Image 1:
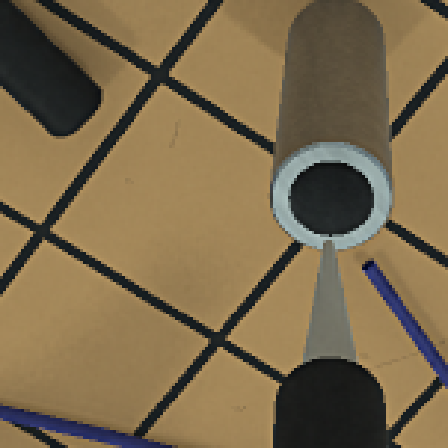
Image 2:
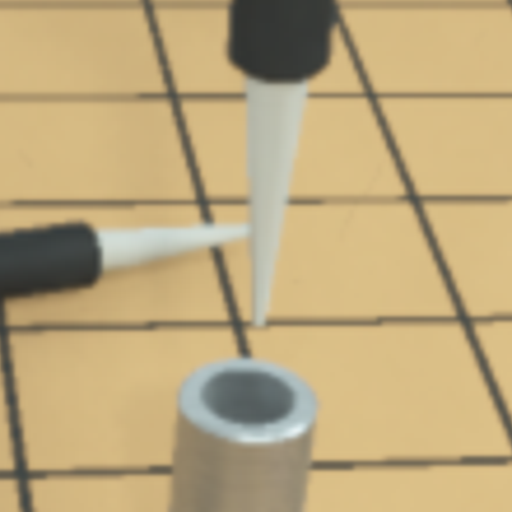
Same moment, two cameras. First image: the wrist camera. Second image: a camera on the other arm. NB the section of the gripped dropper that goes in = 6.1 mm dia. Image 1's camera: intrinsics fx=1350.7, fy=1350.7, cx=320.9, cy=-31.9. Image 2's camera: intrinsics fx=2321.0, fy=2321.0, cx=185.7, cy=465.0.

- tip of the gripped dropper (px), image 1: [329, 244]
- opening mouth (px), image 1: [331, 199]
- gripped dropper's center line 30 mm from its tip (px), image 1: [330, 415]
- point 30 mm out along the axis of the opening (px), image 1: [326, 361]
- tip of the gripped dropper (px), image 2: [258, 323]
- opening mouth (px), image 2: [248, 396]
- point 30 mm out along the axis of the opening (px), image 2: [276, 136]
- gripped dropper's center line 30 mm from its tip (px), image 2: [279, 42]
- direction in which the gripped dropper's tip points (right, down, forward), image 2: [-0.05, 0.82, 0.56]
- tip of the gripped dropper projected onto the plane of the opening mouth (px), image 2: [250, 398]
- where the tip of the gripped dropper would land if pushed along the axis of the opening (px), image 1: [330, 201]

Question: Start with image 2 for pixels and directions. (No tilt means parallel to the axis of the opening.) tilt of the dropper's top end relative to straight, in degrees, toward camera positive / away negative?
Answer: -2.7°

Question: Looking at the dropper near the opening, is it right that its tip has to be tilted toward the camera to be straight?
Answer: No
